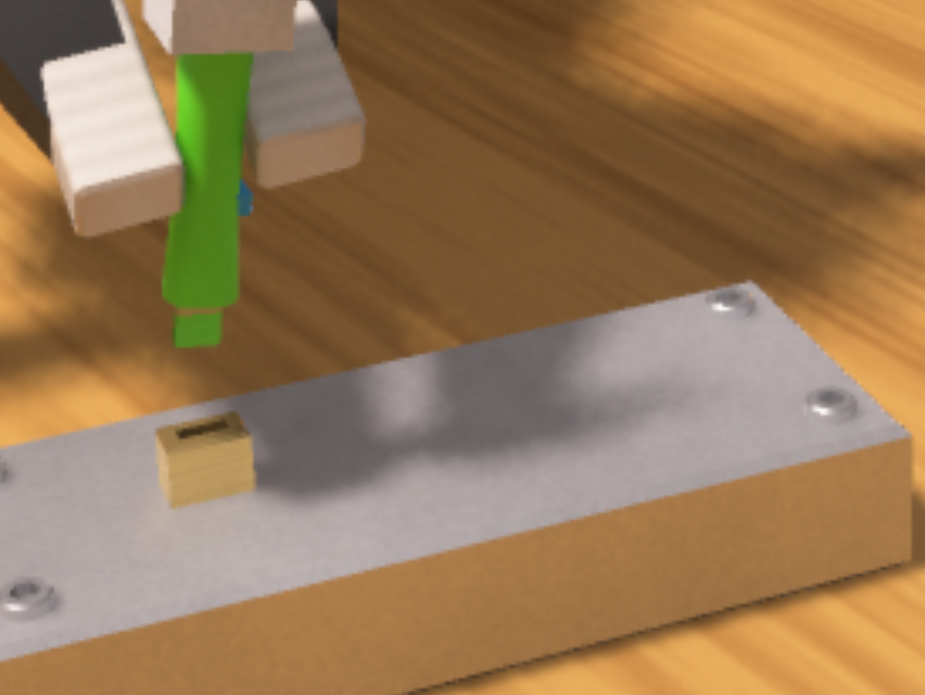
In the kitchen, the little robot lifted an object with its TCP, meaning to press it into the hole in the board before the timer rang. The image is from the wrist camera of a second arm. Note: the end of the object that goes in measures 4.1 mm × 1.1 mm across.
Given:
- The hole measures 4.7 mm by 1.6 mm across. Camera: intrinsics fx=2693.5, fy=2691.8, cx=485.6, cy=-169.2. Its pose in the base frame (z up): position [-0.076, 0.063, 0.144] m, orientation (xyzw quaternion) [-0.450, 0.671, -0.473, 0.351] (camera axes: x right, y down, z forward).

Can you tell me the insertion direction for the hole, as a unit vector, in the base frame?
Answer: [0.00, 0.00, -1.00]
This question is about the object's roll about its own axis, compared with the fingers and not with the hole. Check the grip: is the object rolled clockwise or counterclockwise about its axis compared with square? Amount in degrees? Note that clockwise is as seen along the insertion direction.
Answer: Unclear from this view: somewhere between 21° clockwise and 14° counterclockwise. I'd look again from closer, or from another side.
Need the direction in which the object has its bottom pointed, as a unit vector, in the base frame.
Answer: [0.00, 0.14, -0.99]
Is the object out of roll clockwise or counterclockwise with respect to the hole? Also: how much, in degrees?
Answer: Unclear from this view: somewhere between 30° clockwise and 4° counterclockwise. A closer look or another angle would help.
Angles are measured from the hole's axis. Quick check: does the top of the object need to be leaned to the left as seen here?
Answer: Yes.
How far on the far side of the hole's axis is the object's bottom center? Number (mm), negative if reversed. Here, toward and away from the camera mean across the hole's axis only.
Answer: 0.0
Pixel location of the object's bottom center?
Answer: (195, 343)
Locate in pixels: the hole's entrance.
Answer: (202, 429)
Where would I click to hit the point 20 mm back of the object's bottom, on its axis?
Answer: (210, 132)
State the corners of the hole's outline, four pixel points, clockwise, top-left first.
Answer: (174, 430), (225, 419), (229, 428), (179, 439)
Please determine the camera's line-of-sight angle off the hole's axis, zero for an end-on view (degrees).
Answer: 60
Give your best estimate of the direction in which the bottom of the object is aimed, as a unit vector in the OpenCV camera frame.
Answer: [-0.09, 0.96, 0.26]
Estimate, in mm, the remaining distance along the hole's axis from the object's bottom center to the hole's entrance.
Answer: 8.6 mm
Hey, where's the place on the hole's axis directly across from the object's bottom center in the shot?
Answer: (194, 343)
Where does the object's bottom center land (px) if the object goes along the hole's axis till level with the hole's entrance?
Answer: (203, 429)
